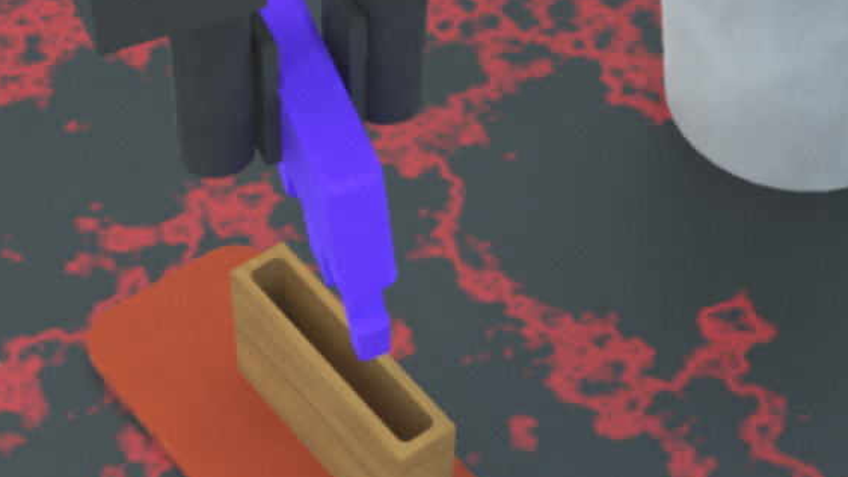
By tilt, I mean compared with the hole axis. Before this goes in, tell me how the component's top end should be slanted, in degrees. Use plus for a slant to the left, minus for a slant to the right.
-5°

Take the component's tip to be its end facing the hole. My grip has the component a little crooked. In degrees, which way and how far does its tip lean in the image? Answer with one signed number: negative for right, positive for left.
-5°

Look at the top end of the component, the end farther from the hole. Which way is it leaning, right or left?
Left

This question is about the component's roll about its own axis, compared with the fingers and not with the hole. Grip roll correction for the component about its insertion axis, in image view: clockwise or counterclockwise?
counterclockwise

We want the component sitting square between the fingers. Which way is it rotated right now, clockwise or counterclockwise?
Right now it's rotated clockwise, by 3°.

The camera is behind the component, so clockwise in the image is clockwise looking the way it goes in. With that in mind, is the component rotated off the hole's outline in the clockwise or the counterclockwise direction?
It's rotated off in the clockwise direction.

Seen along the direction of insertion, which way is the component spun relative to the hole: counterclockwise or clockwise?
It's spun clockwise.

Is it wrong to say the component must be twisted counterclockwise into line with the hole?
No

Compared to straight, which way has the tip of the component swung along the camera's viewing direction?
Away from the camera

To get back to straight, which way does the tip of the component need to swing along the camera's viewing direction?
Toward the camera
